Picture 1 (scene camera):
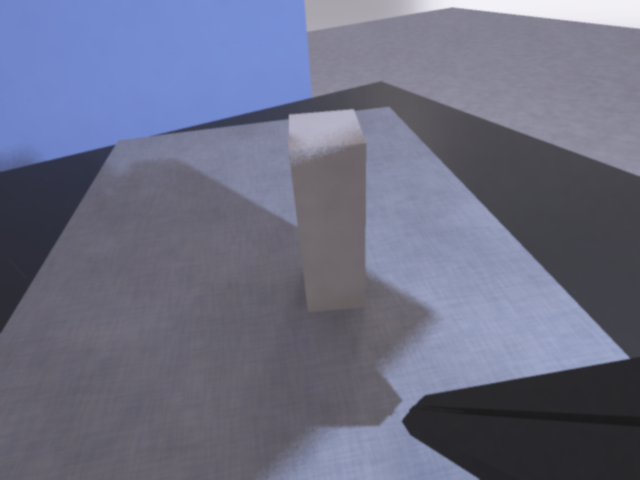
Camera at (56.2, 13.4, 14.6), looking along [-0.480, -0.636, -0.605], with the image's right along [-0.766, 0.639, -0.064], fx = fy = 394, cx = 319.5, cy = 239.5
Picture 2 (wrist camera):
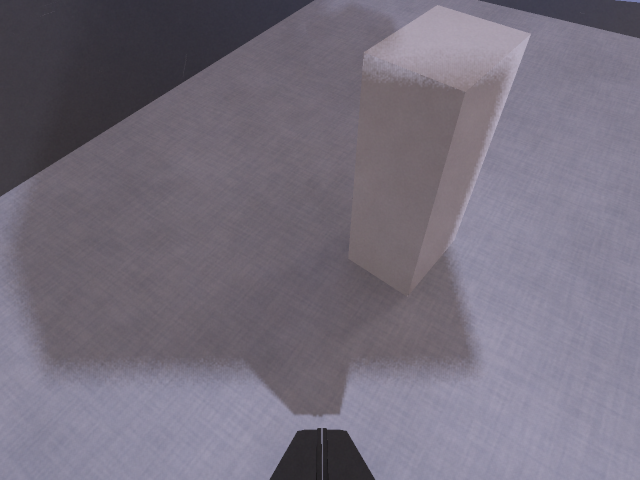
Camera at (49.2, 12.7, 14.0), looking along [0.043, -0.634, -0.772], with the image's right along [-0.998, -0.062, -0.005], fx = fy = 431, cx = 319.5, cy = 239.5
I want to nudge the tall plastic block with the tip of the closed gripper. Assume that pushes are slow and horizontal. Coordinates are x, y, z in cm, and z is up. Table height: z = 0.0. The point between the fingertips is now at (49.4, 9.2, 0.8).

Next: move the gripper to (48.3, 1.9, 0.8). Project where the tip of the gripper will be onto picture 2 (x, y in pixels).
(362, 241)

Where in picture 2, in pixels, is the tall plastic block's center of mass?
(420, 169)

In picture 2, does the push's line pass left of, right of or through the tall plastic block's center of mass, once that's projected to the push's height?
Left of it

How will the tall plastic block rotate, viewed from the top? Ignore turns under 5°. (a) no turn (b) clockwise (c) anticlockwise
b

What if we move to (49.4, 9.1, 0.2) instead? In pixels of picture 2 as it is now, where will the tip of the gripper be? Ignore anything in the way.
(322, 439)

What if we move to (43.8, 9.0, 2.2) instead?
(535, 428)
